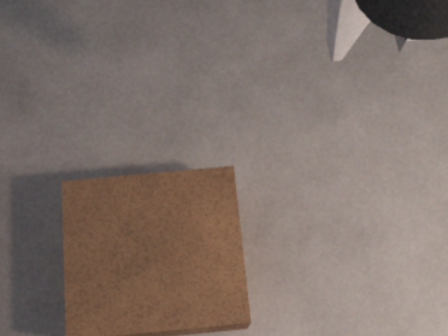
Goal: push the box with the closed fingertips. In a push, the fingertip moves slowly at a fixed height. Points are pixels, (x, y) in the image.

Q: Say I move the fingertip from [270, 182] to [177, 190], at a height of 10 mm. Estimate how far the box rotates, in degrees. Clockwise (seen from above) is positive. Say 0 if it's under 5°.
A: -25
